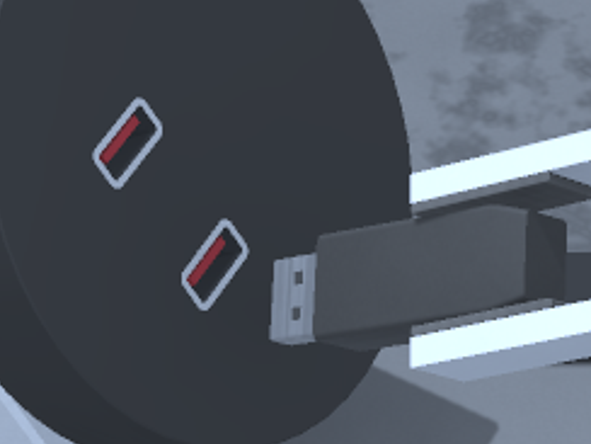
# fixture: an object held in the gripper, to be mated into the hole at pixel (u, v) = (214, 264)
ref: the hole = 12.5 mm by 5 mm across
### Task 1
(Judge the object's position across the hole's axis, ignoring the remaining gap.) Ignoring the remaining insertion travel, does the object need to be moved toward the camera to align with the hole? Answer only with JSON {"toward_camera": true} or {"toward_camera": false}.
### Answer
{"toward_camera": true}

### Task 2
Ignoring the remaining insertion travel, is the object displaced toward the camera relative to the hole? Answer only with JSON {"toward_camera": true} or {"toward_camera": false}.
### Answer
{"toward_camera": false}

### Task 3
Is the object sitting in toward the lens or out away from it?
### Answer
out

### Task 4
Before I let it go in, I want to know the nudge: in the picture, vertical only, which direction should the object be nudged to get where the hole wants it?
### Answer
Up

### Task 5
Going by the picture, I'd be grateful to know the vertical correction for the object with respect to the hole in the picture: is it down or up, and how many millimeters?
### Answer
Up, 7.5 mm

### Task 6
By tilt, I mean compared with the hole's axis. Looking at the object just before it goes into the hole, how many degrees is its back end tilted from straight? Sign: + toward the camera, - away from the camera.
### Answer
+2°

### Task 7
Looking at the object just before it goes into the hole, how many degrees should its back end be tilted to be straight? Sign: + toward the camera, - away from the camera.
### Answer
-2°

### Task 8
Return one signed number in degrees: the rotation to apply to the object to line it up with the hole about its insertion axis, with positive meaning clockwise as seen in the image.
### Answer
38

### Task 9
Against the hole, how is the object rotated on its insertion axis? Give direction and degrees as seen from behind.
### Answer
Anticlockwise 38°
